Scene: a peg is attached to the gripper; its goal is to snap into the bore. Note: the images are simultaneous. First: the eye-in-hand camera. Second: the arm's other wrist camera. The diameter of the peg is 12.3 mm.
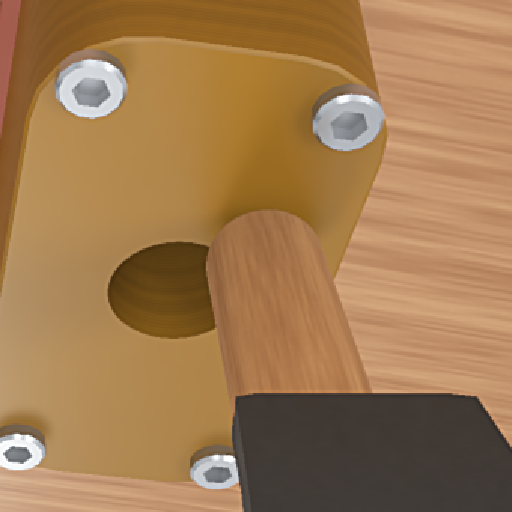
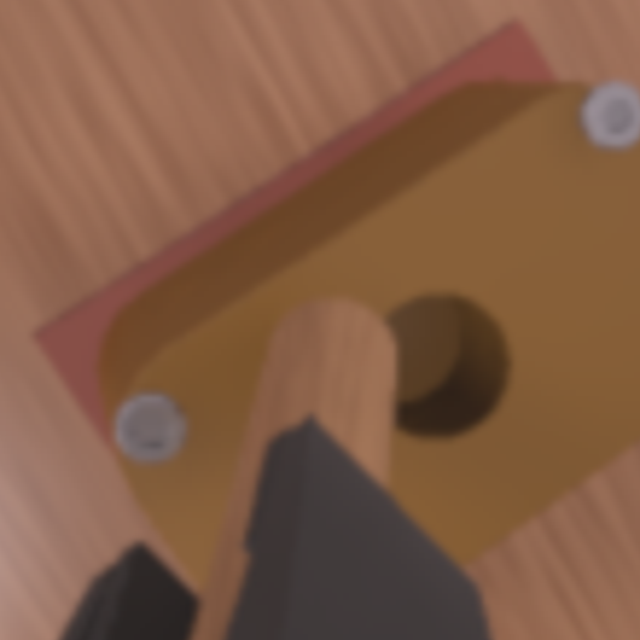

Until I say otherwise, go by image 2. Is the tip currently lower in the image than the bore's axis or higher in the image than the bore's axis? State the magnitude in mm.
2.1 mm higher
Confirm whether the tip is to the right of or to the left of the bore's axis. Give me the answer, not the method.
Left
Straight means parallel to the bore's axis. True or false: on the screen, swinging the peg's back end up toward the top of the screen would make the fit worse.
False
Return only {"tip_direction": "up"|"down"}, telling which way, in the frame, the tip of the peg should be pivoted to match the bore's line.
{"tip_direction": "down"}
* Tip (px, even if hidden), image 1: (263, 259)
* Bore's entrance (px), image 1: (176, 291)
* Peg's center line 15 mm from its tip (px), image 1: (280, 324)
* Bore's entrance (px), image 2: (438, 367)
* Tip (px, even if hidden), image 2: (333, 352)
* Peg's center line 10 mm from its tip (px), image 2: (326, 393)
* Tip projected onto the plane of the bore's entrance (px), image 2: (330, 349)
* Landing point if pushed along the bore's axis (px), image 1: (262, 247)
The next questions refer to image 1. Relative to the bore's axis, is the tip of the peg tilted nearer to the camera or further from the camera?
Further
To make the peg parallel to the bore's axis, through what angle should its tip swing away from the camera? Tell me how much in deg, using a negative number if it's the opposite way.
-18.7
